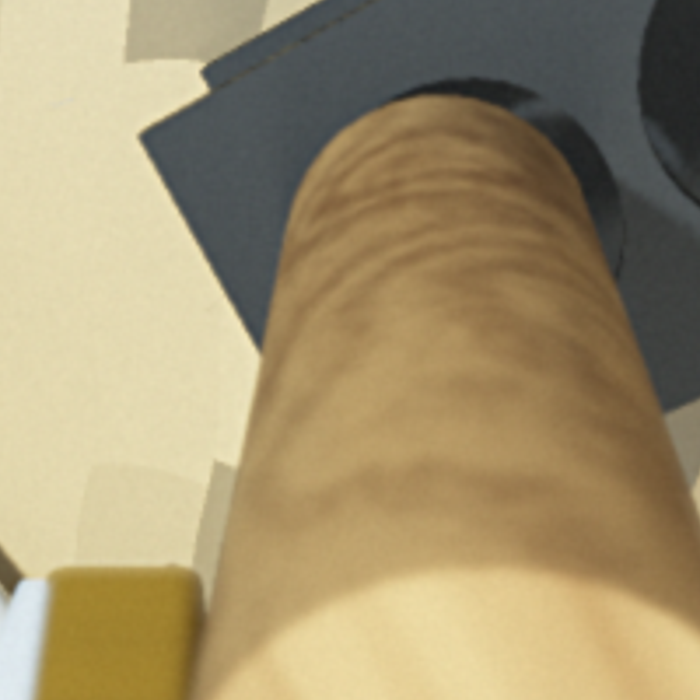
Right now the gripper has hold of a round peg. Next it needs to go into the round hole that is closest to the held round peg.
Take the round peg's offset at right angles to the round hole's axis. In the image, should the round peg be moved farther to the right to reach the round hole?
Yes
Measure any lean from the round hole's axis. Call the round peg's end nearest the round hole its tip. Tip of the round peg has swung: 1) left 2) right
1
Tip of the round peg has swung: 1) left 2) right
1
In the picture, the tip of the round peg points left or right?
left
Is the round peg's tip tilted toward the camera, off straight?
No.
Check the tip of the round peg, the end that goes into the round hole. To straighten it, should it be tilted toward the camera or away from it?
Toward the camera
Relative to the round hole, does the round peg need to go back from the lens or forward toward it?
Forward toward the lens, 1.3 mm.
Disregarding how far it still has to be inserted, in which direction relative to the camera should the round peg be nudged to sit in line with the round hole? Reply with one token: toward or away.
toward
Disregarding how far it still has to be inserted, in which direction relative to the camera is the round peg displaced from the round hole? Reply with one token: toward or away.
away
